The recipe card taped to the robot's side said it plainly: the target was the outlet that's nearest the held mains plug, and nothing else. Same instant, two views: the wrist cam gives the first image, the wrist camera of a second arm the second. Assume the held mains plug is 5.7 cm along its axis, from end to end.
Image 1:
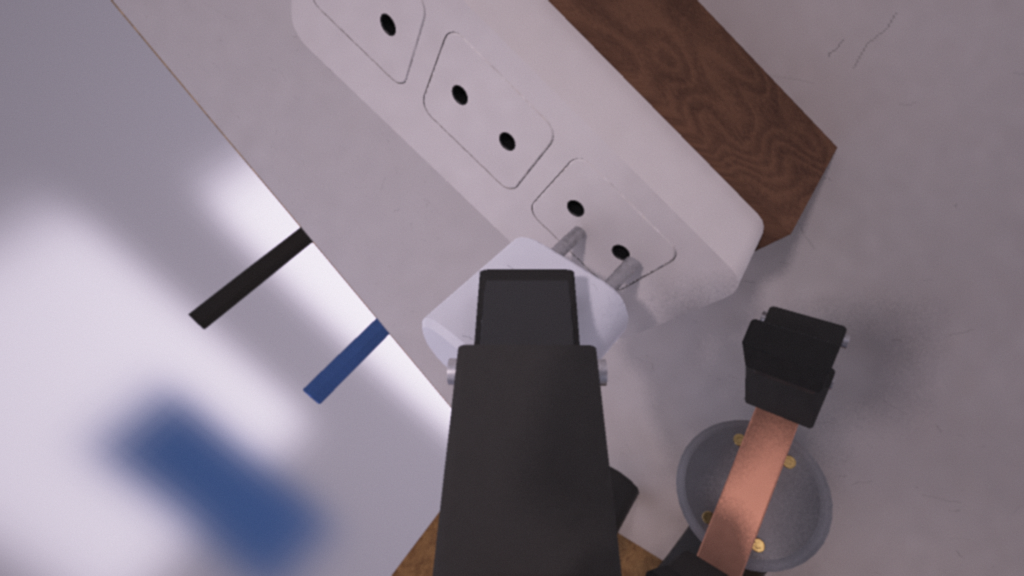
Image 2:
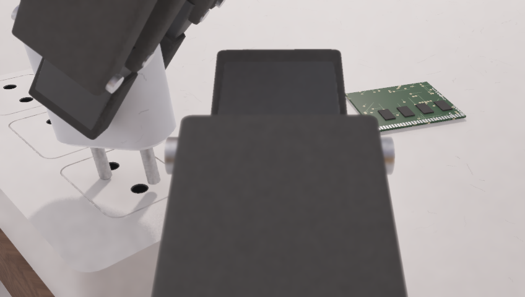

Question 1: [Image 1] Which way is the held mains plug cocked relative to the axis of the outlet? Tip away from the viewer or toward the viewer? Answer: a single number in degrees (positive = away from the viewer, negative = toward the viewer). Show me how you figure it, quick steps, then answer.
Tip at (605, 246)
10 mm back along its center line: (586, 265)
If it were straight, that would be at (590, 266)
The difference has a component of 2.1 px away from the viewer
At about 2.24 px/mm, that's 2.1 / 2.24 = 0.9 mm
Its tail end leans asin(0.9 / 10) = 5° that way, so its tip points toward the viewer
=> -5

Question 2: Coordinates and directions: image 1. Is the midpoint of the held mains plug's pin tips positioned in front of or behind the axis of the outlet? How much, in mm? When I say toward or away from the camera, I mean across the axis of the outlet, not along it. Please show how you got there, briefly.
Image 1: tip at (605, 246), outlet at (598, 230)
Image 2: tip at (130, 179), outlet at (124, 177)
Let g be the gap along the axis, d the offset away from image 1's camera, and s the offset to the right in image 1
s ≈ 4.6 mm
In image 1 it looks 2.2 mm out along the axis: 0.72 g + 0.69 d - 0.02 s = 2.2
In image 2 it looks -1.1 mm out along the axis: 0.85 g - 0.33 d - 0.42 s = -1.1
Solving: g = 1.6 mm, d = 1.6 mm
=> behind, 1.6 mm

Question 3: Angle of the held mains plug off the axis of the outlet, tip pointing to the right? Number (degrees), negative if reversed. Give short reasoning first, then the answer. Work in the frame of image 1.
Tip at (605, 246)
10 mm back along its center line: (586, 265)
If it were straight, that would be at (590, 266)
The difference has a component of 3.7 px to the left
At about 3.48 px/mm, that's 3.7 / 3.48 = 1.1 mm
Its tail end leans asin(1.1 / 10) = 6° that way, so its tip points to the right
=> 6

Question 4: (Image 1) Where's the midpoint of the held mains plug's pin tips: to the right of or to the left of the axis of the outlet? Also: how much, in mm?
right, 4.6 mm

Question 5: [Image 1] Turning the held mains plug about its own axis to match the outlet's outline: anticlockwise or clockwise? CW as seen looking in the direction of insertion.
clockwise
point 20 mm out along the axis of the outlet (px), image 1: (565, 272)
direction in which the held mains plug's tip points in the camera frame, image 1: [0.66, -0.61, 0.44]
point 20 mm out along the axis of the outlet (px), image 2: (119, 126)
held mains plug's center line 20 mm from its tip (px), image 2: (115, 128)
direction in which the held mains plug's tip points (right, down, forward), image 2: [0.10, 0.86, 0.51]
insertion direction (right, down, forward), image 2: [-0.04, 0.87, 0.49]
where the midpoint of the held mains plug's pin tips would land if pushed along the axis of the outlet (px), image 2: (130, 183)
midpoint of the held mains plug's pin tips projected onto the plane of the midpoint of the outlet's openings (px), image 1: (608, 242)

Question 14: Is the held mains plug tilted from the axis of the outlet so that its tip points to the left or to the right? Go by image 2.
right
